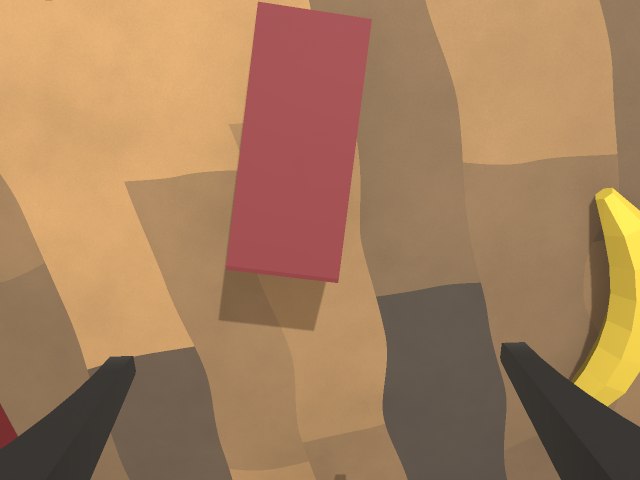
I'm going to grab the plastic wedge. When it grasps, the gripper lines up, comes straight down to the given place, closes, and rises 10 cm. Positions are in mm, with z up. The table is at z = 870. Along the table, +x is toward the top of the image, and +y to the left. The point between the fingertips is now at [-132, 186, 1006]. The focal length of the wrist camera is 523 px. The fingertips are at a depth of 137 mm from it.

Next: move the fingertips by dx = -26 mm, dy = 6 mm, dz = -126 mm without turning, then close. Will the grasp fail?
Yes.
